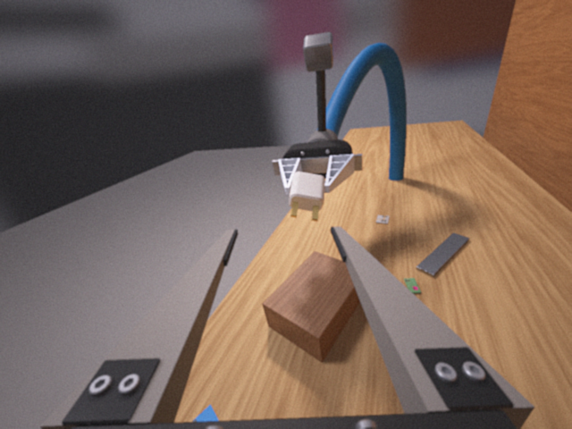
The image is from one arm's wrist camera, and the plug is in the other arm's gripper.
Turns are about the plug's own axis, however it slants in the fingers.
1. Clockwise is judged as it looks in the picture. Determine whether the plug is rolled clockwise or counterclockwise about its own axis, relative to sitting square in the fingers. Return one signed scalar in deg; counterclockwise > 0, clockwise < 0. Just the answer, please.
-19
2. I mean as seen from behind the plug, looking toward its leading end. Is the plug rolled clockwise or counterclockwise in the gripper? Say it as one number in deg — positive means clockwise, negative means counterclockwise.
-19
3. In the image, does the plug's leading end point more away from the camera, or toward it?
toward
